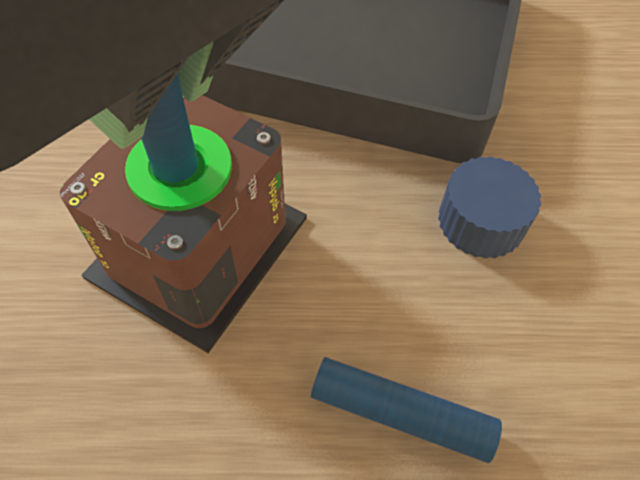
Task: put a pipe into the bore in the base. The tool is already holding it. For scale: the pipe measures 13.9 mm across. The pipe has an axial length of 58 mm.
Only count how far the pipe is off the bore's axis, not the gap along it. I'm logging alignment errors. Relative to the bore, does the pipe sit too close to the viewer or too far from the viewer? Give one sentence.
It sits too close to the viewer.

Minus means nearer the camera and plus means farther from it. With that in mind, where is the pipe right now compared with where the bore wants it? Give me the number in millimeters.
-0.8 mm

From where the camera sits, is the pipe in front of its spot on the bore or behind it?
in front

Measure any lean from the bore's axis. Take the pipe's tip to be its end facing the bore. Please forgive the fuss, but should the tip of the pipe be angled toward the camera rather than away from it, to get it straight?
Yes

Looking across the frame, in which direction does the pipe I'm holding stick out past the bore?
To the left.
